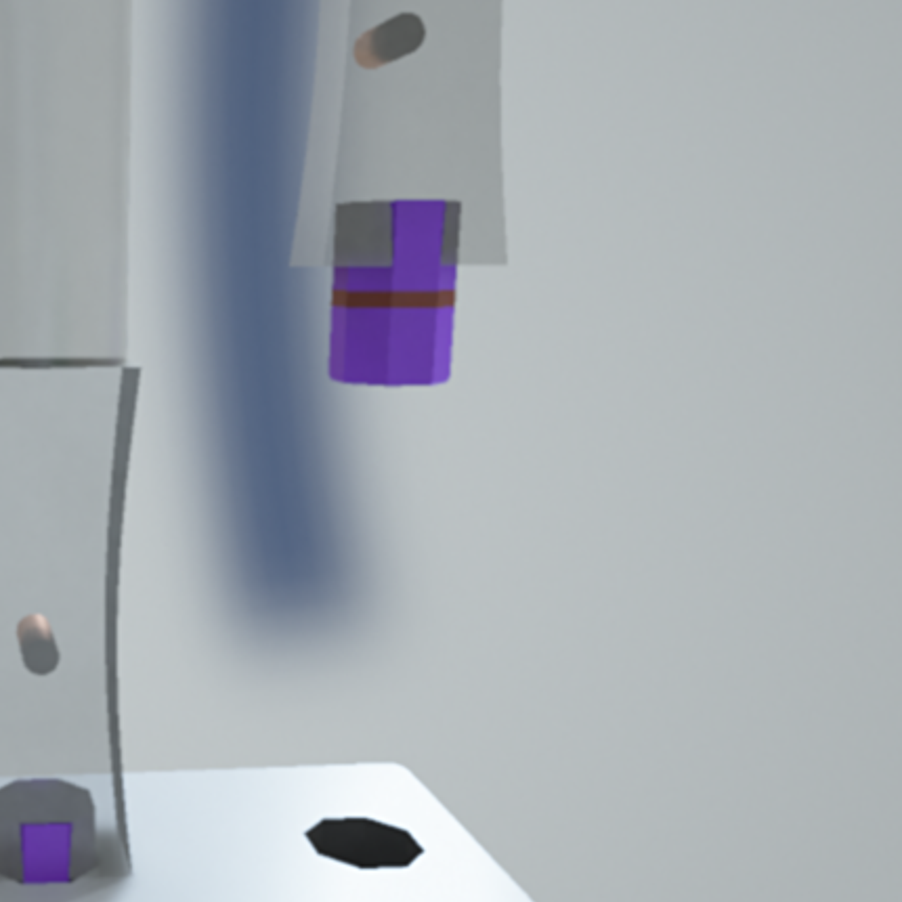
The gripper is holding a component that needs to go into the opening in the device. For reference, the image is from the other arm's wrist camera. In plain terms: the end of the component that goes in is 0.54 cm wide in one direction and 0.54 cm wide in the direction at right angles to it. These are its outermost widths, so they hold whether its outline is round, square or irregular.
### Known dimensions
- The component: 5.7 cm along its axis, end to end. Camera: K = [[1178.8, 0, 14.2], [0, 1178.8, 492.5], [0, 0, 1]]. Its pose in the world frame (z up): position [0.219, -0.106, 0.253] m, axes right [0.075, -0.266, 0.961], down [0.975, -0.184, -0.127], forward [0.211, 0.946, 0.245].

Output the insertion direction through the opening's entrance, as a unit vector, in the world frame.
[1.00, 0.00, -0.07]
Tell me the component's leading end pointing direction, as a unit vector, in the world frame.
[1.00, 0.00, -0.07]
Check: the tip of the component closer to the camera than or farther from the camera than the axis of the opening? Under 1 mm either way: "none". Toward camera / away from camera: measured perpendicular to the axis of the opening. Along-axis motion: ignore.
none
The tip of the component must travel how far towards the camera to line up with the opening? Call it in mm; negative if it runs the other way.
0.2
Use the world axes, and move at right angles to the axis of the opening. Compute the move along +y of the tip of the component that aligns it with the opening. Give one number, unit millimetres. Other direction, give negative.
-0.2
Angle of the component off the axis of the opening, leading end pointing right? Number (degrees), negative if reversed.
0
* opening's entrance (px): (363,841)
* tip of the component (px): (388,381)
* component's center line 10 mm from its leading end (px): (399,174)
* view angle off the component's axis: 85°
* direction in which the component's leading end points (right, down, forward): [0.01, 0.98, 0.19]
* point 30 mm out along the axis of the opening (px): (396,274)
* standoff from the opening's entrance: 24.8 mm
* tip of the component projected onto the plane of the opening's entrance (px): (361,839)
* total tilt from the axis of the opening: 0°
